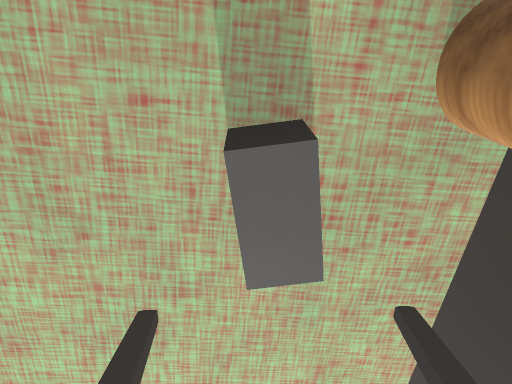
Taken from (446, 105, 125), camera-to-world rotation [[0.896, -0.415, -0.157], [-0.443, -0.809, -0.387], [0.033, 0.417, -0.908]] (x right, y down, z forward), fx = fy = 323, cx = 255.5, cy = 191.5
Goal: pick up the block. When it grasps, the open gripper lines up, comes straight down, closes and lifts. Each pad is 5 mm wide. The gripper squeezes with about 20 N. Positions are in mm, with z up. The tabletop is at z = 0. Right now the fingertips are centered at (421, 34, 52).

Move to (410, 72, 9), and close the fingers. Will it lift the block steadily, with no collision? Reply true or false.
false
